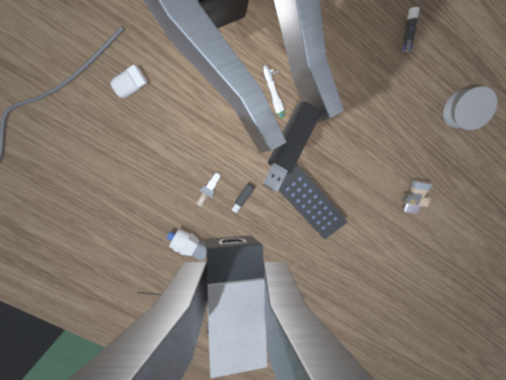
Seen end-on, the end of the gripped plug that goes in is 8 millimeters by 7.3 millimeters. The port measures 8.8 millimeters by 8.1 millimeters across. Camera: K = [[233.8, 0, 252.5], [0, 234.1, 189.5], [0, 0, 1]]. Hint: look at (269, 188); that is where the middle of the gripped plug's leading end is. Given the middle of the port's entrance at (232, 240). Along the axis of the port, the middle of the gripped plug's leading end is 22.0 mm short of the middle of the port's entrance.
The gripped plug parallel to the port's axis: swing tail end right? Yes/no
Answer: No
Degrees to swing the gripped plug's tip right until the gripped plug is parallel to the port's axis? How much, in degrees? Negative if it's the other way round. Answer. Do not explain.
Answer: 29
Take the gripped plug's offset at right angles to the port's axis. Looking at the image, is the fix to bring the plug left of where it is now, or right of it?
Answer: The fix is to bring it left.
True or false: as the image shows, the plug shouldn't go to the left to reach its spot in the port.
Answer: False
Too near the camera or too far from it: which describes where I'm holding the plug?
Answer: Too far from it.
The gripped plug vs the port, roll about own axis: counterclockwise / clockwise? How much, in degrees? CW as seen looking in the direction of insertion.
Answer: Unclear from this view: somewhere between 21° clockwise and 9° counterclockwise. I'd look again from closer, or from another side.
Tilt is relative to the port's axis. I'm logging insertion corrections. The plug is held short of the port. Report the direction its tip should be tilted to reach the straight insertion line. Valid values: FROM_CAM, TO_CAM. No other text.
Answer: FROM_CAM
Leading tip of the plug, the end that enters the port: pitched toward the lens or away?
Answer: Toward the lens
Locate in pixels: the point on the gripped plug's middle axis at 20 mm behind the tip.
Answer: (285, 154)
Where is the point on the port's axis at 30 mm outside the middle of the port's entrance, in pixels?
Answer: (229, 169)
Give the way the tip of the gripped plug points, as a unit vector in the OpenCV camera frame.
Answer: [-0.45, 0.88, -0.13]
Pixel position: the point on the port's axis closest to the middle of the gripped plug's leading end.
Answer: (230, 188)
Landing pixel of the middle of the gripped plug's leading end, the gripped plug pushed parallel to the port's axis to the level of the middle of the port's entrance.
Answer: (270, 230)
